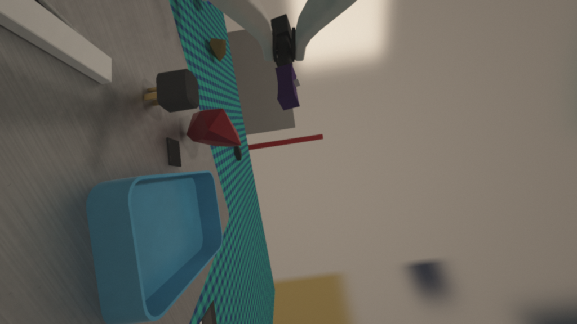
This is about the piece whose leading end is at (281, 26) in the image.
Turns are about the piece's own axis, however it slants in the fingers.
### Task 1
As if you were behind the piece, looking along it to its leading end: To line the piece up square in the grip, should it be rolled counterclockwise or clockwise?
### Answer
Clockwise
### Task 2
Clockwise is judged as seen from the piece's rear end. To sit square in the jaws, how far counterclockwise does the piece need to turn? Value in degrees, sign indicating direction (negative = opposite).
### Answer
-18
